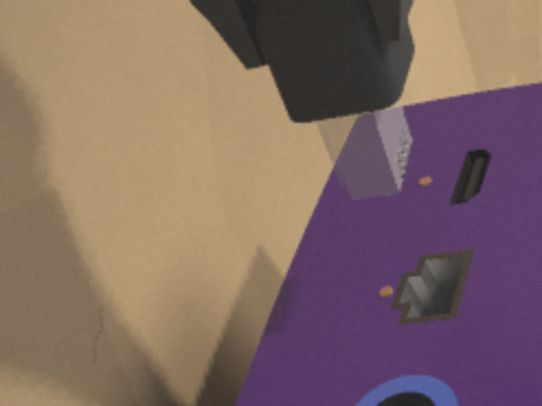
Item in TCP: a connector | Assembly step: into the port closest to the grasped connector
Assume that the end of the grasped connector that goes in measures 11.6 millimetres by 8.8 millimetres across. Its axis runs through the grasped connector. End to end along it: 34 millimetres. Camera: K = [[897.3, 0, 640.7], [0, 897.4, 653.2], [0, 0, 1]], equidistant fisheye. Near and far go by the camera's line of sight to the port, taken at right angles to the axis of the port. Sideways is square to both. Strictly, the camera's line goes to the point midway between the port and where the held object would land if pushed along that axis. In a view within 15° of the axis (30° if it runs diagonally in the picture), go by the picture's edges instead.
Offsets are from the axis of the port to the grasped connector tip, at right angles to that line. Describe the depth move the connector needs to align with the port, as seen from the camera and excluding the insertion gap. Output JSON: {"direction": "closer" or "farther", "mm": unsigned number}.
{"direction": "closer", "mm": 3}

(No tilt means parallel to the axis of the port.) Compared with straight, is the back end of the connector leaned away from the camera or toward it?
Toward the camera

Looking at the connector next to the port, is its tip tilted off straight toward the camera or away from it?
Its tip is tilted off away from the camera.

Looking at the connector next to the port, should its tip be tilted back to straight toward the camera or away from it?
Its tip should be tilted back toward the camera.

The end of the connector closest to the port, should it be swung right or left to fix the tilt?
It should be swung right.

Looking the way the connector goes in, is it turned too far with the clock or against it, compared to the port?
Against it
